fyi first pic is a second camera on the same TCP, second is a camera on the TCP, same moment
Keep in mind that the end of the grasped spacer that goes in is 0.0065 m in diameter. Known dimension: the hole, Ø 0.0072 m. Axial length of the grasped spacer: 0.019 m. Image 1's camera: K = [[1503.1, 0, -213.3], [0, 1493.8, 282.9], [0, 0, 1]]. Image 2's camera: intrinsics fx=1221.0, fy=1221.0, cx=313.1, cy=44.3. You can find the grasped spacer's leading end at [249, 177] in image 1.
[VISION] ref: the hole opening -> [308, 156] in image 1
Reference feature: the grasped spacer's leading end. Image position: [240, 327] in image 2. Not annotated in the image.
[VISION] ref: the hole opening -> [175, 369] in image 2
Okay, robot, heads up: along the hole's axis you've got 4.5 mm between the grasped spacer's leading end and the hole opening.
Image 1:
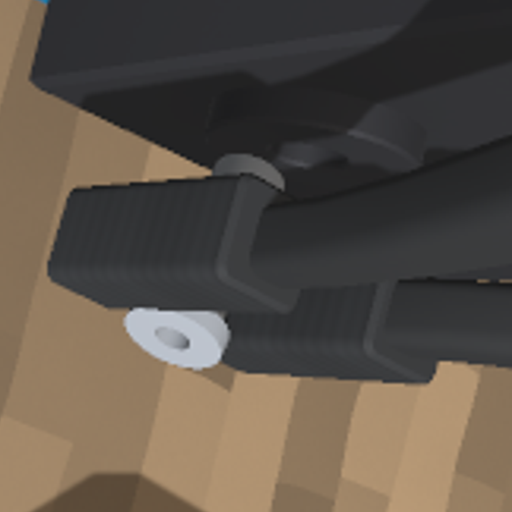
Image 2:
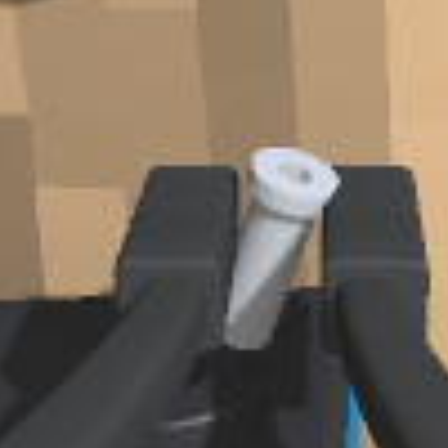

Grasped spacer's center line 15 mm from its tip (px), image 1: [189, 302]
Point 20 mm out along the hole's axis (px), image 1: [263, 357]
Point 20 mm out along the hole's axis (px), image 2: [154, 189]
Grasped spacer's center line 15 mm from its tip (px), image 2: [283, 207]
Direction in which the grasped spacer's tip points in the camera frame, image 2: [-0.30, 0.87, 0.40]
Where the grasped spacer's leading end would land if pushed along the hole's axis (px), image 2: [244, 367]
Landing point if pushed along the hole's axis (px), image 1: [260, 131]

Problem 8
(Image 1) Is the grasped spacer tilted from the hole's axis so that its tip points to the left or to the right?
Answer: Right

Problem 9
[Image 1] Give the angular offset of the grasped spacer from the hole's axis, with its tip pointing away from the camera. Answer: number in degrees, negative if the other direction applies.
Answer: 21

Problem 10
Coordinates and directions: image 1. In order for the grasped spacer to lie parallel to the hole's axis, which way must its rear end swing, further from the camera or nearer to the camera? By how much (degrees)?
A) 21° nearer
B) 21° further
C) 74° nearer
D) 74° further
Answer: B

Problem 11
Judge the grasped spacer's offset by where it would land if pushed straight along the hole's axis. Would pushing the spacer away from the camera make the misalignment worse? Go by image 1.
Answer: No

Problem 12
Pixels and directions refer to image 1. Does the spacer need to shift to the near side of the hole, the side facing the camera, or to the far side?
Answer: far

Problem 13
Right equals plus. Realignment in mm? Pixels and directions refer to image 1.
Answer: 4.8 mm

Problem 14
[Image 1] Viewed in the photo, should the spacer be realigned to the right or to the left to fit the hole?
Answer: Right
